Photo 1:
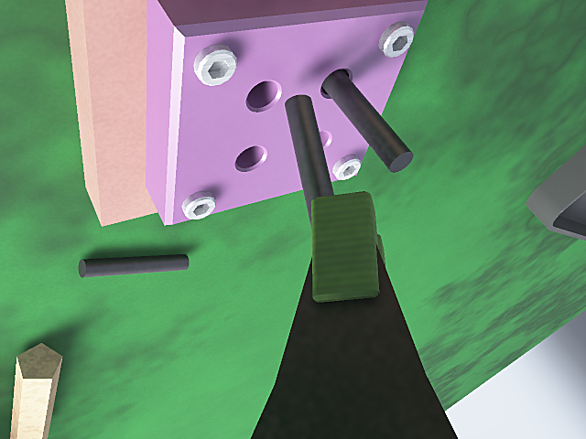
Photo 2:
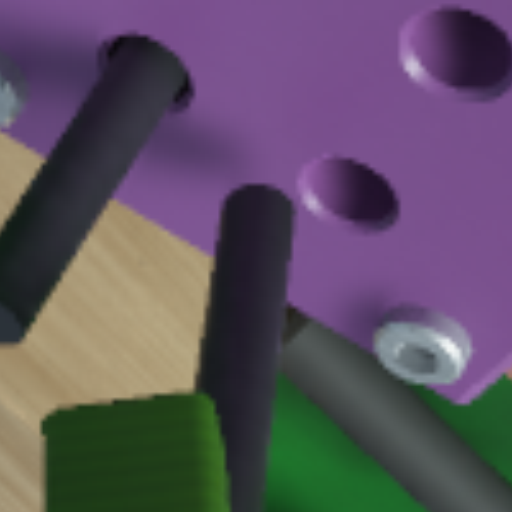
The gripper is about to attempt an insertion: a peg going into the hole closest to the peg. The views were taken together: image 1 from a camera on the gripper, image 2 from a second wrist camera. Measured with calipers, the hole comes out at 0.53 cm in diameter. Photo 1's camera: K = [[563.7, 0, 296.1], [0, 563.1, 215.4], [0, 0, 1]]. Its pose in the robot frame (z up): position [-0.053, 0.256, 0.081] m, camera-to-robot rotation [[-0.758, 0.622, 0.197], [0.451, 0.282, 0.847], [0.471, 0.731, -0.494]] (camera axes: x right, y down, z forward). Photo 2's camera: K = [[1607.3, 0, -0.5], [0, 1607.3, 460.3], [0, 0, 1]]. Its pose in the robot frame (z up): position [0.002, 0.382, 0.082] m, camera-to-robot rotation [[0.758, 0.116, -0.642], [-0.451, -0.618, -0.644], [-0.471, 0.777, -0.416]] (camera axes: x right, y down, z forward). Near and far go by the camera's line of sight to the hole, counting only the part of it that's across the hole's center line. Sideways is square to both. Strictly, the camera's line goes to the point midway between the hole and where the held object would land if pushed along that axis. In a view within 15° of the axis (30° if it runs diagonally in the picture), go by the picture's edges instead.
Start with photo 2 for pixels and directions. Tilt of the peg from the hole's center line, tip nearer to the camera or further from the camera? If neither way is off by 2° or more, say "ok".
further
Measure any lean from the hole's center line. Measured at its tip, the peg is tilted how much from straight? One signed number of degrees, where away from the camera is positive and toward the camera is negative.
+15°
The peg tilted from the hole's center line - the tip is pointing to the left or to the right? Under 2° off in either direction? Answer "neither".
left
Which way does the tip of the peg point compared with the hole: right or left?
Left
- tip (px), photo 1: [298, 102]
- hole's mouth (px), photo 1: [264, 96]
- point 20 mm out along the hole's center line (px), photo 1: [328, 187]
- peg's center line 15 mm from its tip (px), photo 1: [318, 189]
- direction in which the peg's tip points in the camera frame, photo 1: [-0.19, -0.91, 0.37]
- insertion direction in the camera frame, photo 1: [-0.47, -0.73, 0.49]
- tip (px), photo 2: [258, 212]
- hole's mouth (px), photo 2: [348, 196]
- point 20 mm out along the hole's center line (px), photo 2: [202, 467]
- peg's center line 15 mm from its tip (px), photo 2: [232, 404]
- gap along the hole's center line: 4 mm
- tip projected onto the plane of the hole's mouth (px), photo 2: [283, 168]
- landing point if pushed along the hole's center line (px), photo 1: [287, 88]
